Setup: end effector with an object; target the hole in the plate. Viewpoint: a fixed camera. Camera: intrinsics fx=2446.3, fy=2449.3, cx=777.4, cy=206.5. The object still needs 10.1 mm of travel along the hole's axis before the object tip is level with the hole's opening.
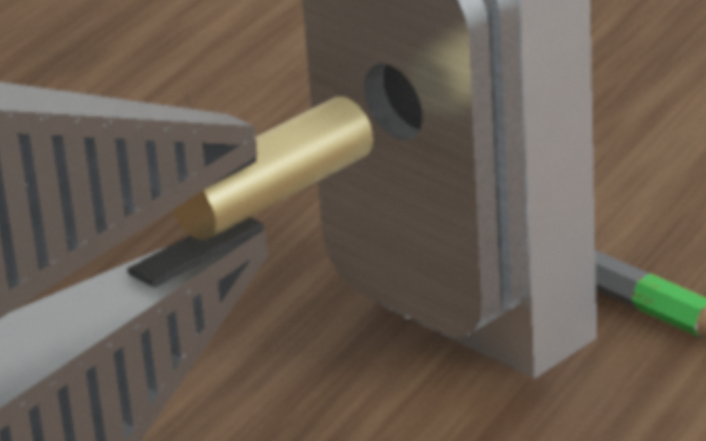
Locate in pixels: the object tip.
(348, 127)
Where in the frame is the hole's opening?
(392, 102)
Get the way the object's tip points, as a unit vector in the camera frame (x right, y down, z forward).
[0.60, -0.39, 0.70]
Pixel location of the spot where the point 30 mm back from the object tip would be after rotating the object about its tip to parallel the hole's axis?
(212, 196)
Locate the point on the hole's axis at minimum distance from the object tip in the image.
(349, 123)
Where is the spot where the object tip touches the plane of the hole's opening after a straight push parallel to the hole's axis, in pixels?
(392, 105)
